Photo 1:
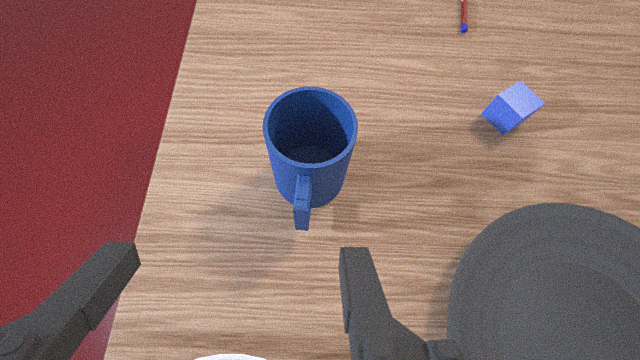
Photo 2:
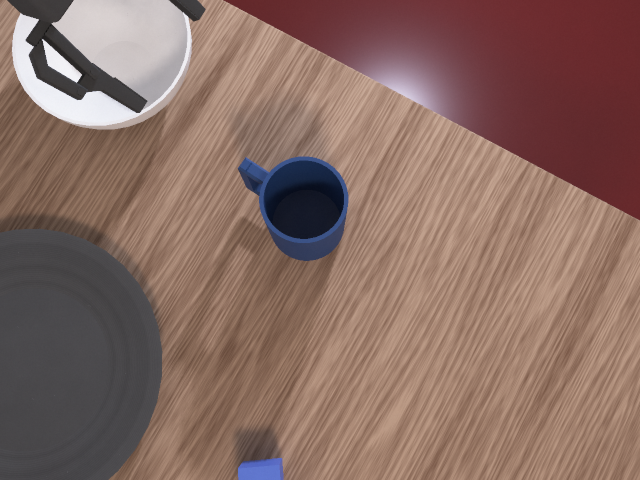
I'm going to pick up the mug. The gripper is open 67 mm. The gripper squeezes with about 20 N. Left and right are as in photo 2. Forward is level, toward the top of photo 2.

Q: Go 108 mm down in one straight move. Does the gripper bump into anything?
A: No
